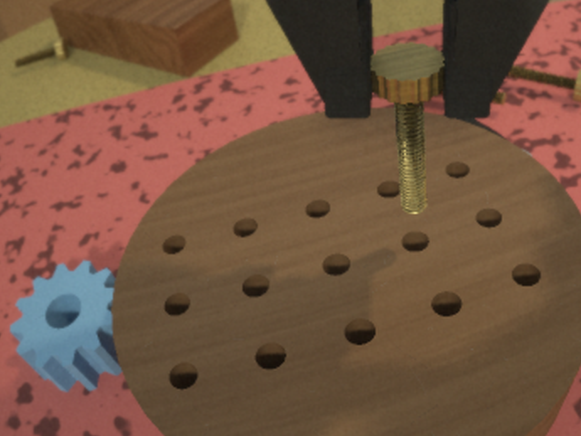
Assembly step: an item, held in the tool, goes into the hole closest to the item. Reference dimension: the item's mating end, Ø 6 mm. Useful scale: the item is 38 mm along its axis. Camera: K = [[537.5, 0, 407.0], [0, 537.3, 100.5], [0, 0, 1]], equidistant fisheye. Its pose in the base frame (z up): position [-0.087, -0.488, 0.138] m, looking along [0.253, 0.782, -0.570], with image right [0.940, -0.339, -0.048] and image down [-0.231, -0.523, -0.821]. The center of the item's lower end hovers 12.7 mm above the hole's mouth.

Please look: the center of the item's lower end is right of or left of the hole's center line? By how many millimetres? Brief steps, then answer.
Tip at (414, 205), hole at (415, 241)
Gap along the axis ≈ 12.7 mm
Pushed straight in, it lands at (416, 241)
Its miss has a component of 0.9 px right
Scale that way ≈ 4.08 px/mm
Offset = 0.9 / 4.08 = 0.2 mm
Final answer: right, 0.2 mm
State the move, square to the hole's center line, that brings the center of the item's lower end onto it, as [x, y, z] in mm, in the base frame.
[-0.2, 0.1, 0.0]
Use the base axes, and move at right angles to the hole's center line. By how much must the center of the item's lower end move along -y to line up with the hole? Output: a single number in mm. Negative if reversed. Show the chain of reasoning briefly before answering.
Move right ≈ -0.2 mm, along [0.95, -0.31, 0.00]
Move farther from the camera ≈ 0.0 mm, along [0.31, 0.95, 0.00]
y: -0.2 × -0.31 + 0.0 × 0.95 = 0.1 mm
Final answer: -0.1
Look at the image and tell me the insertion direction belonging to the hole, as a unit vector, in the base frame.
[0.00, 0.00, -1.00]
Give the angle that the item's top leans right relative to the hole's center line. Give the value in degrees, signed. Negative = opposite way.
0
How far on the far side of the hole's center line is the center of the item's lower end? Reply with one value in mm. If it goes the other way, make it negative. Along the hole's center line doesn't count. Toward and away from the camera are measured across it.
0.0
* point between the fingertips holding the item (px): (407, 94)
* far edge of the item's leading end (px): (413, 196)
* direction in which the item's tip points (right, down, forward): [0.04, 0.82, 0.57]
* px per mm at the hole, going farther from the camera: 3.1
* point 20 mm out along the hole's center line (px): (411, 182)
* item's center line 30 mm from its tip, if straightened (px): (407, 97)
